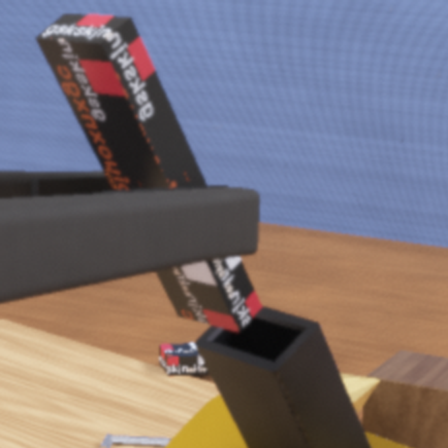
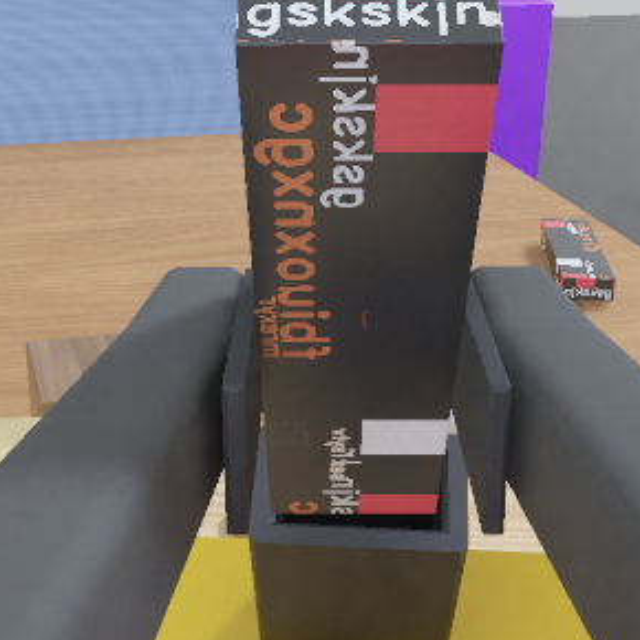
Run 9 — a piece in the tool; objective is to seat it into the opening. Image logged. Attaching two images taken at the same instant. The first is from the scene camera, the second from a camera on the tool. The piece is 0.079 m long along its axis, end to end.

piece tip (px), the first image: (219, 311)
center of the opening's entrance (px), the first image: (255, 334)
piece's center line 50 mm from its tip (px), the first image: (138, 143)
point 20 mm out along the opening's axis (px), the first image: (227, 274)
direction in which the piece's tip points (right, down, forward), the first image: [0.31, 0.68, 0.67]
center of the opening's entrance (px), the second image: (360, 486)
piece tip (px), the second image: (352, 481)
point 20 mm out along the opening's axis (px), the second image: (363, 411)
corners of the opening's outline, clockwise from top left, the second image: (281, 446), (442, 454), (442, 527), (274, 519)
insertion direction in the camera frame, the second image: [0.01, 0.59, 0.81]
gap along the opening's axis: 13 mm
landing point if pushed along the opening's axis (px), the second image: (351, 525)
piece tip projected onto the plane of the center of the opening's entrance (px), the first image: (237, 348)

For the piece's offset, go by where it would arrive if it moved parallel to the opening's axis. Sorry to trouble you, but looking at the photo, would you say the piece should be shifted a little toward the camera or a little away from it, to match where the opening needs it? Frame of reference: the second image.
away

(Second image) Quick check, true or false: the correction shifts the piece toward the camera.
False

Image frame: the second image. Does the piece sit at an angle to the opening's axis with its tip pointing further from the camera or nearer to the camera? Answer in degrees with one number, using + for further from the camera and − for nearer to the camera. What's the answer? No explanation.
0

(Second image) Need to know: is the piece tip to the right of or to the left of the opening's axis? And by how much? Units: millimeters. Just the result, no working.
left, 1 mm

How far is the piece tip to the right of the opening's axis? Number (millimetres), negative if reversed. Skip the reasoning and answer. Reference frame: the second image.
-1

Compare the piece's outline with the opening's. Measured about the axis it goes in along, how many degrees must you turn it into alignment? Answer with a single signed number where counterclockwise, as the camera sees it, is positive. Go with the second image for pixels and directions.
-3 degrees

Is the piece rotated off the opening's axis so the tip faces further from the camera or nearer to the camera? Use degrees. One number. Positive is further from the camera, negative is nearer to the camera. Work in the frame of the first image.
0
